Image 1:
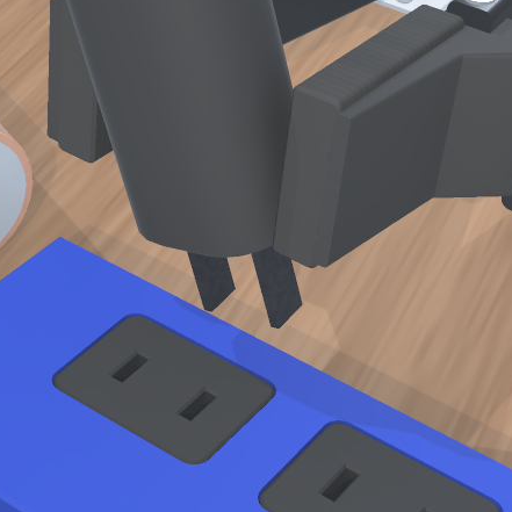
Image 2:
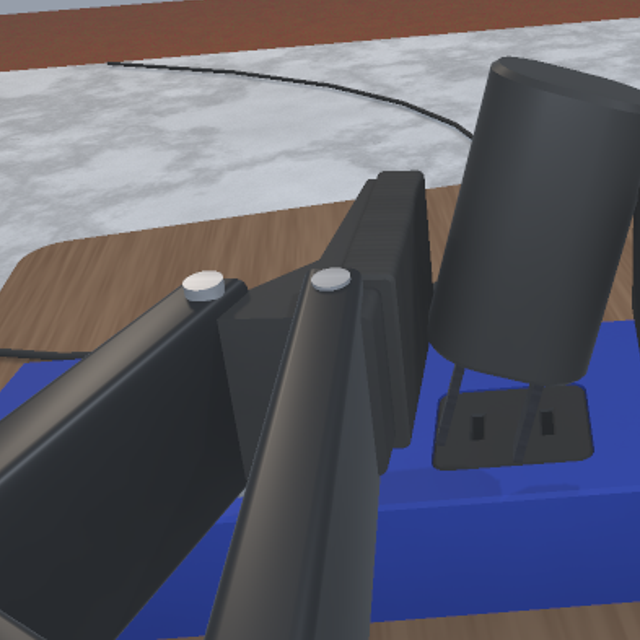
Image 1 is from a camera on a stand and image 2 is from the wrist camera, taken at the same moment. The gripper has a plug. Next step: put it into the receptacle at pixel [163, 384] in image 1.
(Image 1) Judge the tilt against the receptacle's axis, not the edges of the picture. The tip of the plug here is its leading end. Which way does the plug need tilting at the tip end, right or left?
Left
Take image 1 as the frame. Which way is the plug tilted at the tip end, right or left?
Right
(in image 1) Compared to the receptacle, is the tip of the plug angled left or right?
Right.
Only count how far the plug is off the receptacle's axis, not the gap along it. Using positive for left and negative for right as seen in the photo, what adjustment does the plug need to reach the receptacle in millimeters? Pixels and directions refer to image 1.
+12.0 mm
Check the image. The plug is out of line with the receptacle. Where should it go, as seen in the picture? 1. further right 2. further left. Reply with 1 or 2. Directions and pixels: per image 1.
2
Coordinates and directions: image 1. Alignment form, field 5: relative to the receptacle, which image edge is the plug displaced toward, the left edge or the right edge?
Right edge
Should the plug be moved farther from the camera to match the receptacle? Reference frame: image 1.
No
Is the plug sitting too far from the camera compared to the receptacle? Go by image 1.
Yes
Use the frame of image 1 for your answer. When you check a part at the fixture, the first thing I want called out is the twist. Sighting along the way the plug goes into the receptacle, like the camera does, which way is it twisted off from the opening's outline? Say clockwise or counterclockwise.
clockwise
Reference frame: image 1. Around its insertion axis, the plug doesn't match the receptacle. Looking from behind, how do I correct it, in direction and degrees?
Counter-clockwise by 2°
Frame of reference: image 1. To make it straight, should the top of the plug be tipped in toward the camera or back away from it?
It should be tipped 3 degrees in toward the camera.
